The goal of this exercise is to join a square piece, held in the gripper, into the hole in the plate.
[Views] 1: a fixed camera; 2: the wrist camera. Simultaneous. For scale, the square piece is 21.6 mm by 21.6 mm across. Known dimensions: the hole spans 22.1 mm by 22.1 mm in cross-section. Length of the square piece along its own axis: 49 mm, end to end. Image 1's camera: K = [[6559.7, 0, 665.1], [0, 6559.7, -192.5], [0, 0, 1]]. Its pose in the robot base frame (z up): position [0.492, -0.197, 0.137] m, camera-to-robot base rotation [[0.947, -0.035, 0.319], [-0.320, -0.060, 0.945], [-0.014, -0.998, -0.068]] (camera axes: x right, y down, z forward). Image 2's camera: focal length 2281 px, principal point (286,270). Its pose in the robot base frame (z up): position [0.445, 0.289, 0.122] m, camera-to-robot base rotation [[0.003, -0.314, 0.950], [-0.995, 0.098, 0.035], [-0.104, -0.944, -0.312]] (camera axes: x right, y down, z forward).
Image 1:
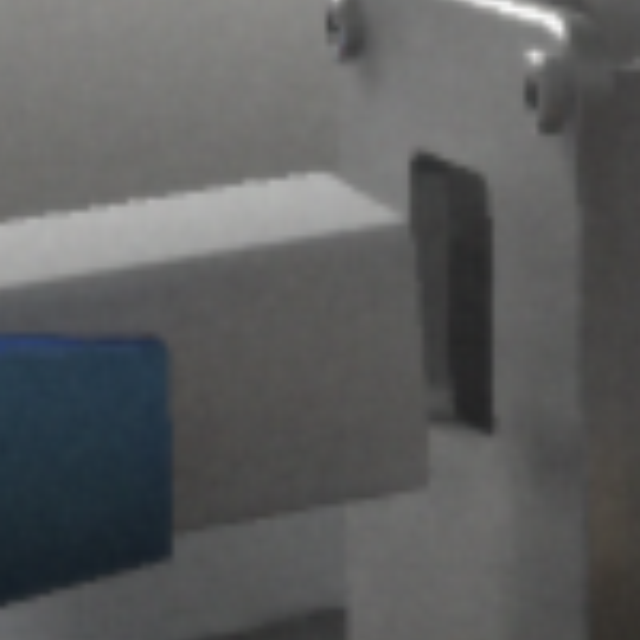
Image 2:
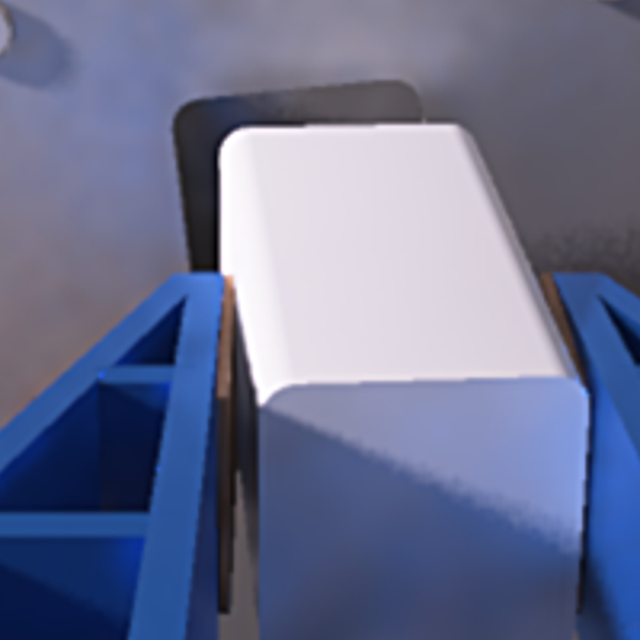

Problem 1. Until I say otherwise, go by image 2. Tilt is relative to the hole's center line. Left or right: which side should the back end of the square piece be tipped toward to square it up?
Left
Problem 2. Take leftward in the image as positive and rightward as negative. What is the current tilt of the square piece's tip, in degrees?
4°
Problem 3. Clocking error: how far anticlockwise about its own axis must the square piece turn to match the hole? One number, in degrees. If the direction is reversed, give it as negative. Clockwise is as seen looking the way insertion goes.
6
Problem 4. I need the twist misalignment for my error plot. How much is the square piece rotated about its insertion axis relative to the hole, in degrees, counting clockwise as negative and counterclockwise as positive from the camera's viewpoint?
-6°
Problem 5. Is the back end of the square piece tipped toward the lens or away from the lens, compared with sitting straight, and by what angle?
Away from the lens, 5°
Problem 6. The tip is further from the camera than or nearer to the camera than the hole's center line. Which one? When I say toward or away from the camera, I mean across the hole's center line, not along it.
further
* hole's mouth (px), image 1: (451,300)
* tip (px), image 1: (373,328)
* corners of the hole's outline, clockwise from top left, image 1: (409,145), (490,176), (495,461), (413,419)
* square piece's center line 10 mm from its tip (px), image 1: (252,349)
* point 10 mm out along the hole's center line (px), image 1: (328,308)
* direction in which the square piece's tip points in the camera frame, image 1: [0.92, -0.13, 0.38]
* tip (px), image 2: (347,244)
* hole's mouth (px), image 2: (306,209)
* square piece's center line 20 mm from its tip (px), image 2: (373,342)
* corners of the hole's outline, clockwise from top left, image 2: (168,101), (419,76), (440,313), (197,337)
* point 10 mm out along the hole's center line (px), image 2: (307,243)
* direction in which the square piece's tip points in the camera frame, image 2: [-0.08, -0.39, 0.92]
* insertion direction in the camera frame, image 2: [0.00, -0.31, 0.95]
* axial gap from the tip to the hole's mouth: 7 mm
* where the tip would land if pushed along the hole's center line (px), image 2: (345,219)
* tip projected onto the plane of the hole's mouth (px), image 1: (464,323)
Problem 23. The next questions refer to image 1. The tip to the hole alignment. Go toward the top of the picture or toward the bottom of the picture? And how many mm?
2 mm up
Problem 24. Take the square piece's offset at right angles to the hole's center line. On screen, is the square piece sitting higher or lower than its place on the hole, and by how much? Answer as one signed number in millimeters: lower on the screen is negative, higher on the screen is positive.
-2 mm
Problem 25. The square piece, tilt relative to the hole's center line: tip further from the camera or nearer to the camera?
further
